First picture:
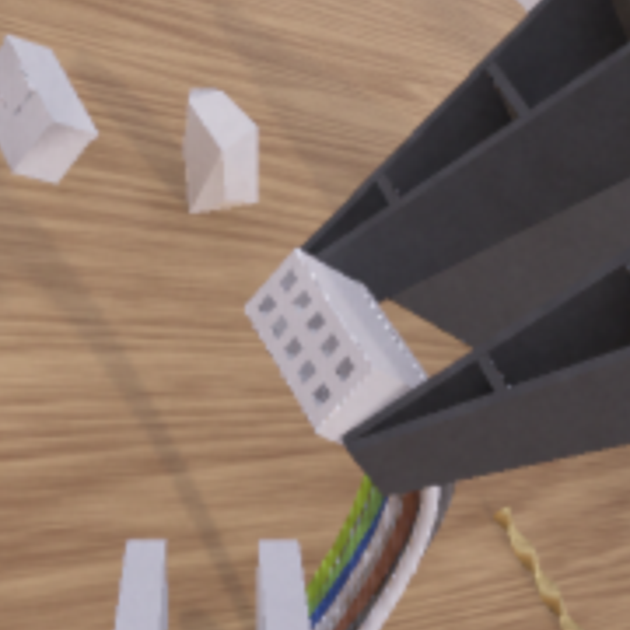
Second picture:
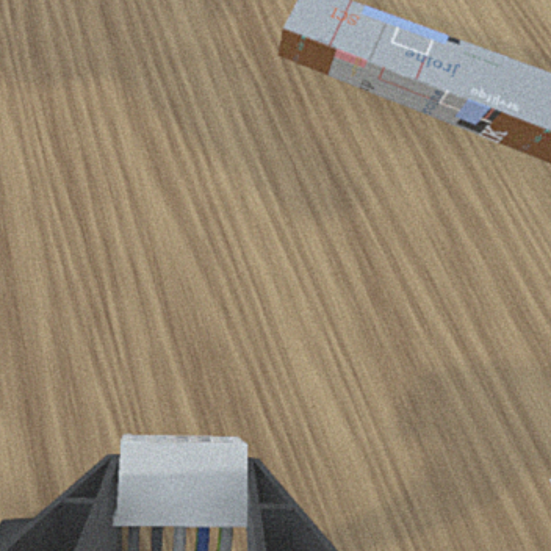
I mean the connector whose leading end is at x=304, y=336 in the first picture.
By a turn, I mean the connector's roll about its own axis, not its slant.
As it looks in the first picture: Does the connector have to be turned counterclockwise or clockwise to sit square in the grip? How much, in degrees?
7° clockwise

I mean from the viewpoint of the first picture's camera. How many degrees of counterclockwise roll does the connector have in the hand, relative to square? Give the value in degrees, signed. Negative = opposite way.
7
